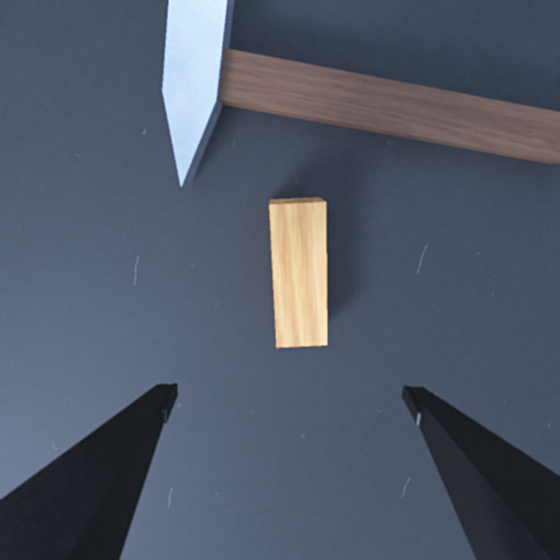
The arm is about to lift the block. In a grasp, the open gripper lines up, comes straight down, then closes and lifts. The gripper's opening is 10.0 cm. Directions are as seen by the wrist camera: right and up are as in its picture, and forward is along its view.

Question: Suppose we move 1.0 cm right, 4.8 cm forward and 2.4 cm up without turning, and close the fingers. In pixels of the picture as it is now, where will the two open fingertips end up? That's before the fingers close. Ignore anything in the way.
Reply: (217, 323) and (393, 325)

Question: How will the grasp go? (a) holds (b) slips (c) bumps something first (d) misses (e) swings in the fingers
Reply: d
